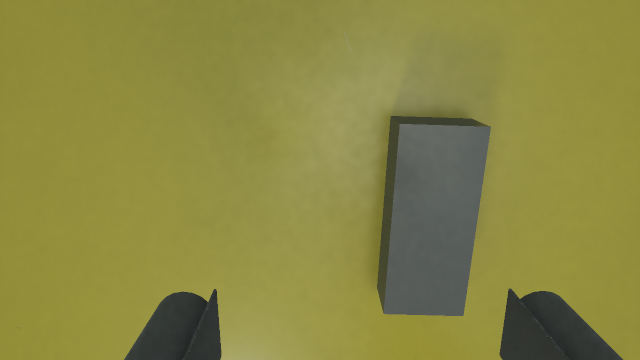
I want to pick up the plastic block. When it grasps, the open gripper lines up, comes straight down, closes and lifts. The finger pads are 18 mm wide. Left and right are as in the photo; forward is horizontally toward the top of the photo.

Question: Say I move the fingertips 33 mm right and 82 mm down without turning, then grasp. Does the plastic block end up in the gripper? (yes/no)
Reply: yes

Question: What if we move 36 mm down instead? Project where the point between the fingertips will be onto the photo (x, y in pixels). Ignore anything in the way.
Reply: (350, 254)

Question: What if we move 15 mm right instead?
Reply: (427, 322)

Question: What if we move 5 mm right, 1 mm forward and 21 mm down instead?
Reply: (370, 274)

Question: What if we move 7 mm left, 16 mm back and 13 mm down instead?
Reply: (330, 343)
